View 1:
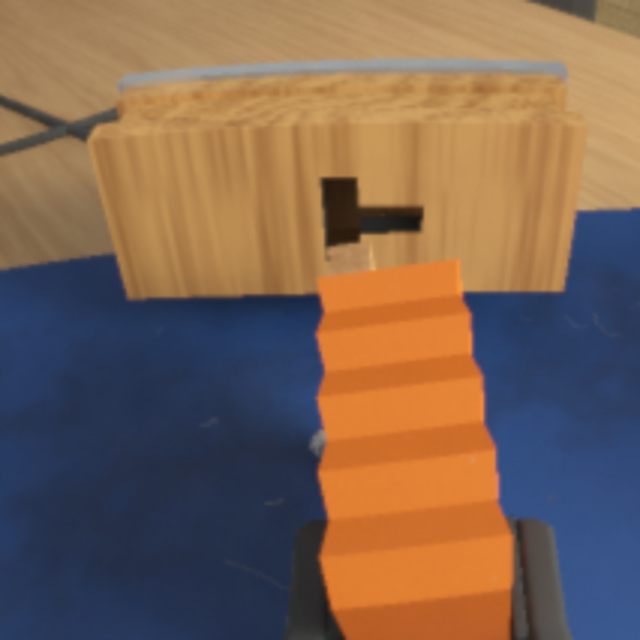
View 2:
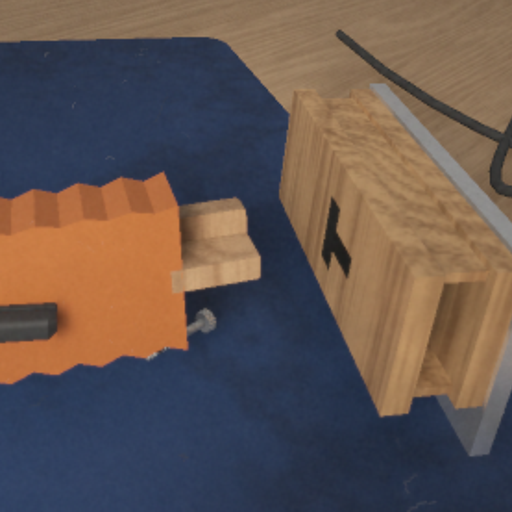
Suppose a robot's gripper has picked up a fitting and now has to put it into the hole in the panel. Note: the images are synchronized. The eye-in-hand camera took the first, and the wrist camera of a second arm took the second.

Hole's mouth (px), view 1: (372, 220)
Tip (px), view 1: (393, 279)
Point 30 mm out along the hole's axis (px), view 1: (371, 301)
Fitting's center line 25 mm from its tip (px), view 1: (404, 377)
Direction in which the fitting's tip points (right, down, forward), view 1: [-0.07, -0.76, 0.65]
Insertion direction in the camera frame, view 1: [-0.01, -0.70, 0.72]
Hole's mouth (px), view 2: (337, 246)
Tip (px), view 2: (250, 248)
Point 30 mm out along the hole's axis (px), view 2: (241, 250)
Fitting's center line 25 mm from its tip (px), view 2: (164, 262)
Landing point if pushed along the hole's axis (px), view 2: (344, 244)
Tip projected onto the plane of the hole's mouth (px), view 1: (392, 203)
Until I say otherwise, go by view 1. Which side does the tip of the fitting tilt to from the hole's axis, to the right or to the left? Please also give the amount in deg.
3.7° left
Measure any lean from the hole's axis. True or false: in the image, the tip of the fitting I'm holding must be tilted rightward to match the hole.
True
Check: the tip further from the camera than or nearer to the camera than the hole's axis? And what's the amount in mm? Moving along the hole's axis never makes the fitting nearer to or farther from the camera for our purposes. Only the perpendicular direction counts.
4.3 mm nearer
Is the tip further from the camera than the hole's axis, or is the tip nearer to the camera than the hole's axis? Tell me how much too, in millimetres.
4.3 mm nearer
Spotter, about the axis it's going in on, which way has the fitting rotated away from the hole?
Counterclockwise
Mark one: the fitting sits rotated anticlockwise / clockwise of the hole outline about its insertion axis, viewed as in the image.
anticlockwise
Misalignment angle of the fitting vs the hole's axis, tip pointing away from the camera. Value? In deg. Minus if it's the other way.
-5.5
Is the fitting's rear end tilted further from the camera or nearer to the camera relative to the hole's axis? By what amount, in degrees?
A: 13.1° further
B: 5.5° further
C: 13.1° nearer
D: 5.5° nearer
B
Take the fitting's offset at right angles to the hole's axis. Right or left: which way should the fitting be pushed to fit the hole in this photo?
It should be pushed to the left.
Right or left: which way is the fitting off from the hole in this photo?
It's off to the right.
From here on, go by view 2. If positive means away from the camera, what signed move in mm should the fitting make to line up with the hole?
+6.2 mm
